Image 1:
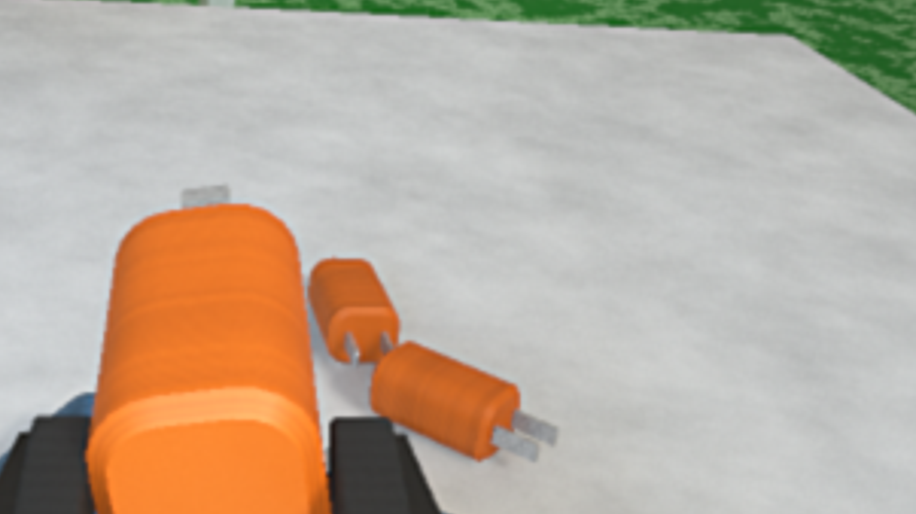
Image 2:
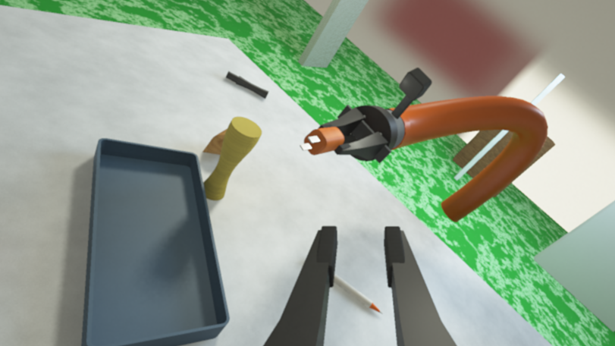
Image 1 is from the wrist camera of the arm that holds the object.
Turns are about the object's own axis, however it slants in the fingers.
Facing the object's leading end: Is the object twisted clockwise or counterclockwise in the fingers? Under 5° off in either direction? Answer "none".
clockwise
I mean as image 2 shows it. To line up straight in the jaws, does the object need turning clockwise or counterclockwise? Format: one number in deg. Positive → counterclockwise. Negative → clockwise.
8
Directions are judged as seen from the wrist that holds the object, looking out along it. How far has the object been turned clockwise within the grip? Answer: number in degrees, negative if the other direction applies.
-8
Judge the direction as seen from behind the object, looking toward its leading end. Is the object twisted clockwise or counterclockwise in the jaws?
counterclockwise
